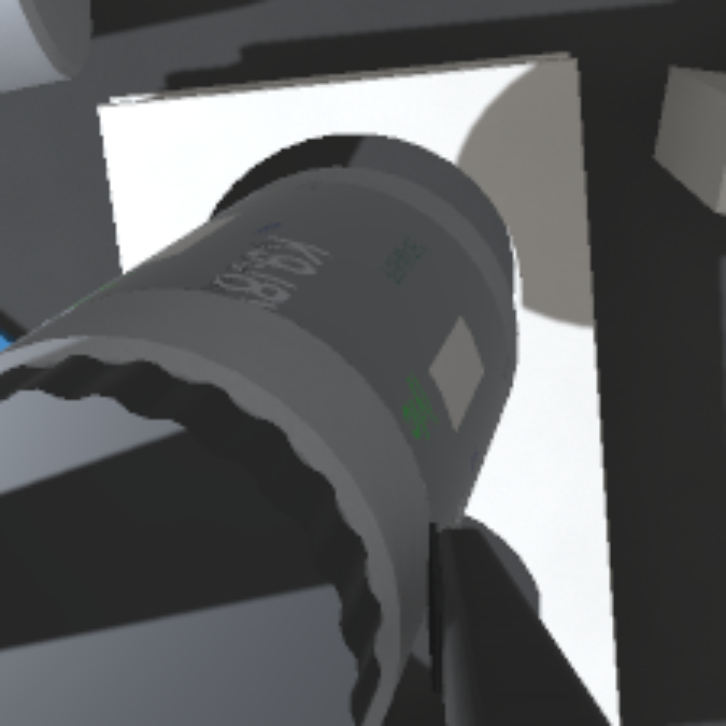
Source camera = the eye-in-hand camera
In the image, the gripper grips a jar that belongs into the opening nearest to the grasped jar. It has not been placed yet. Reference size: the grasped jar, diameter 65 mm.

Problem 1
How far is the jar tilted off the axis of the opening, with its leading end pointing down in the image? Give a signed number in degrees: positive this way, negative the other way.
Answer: 0
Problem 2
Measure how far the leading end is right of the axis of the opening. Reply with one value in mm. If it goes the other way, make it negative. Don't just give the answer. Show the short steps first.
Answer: Leading end at [351, 332], opening at [355, 298]
Gap along the axis ≈ 46.0 mm
Pushed straight in, it lands at [355, 273]
Its miss has a component of 0.3 px left
Scale that way ≈ 4.47 px/mm
Offset = 0.3 / 4.47 = 0.1 mm
=> -0.1
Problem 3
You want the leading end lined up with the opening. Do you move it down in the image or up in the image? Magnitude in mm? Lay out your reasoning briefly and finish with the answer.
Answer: Leading end at [351, 332], opening at [355, 298]
Gap along the axis ≈ 46.0 mm
Pushed straight in, it lands at [355, 273]
Its miss has a component of 24.5 px up in the image
Scale that way ≈ 4.32 px/mm
Offset = 24.5 / 4.32 = 5.7 mm
=> 5.7 mm down
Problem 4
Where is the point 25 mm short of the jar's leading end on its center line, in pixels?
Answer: [318, 372]
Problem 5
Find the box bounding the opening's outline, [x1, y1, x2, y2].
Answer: [189, 133, 521, 453]
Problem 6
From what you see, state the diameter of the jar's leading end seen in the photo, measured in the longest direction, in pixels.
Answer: 317
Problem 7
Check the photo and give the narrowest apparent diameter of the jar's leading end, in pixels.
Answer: 294
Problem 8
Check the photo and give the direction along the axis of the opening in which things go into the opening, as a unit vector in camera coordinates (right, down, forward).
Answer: [-0.01, -0.24, 0.97]
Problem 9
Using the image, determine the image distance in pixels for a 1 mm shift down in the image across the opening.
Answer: 4.3
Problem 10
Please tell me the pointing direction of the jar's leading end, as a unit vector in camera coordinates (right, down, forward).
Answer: [0.20, -0.24, 0.95]
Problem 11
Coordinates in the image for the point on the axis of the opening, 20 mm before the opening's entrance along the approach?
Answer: [354, 322]
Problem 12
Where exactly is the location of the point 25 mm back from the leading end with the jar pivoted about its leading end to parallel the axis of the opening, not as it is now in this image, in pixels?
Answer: [348, 373]
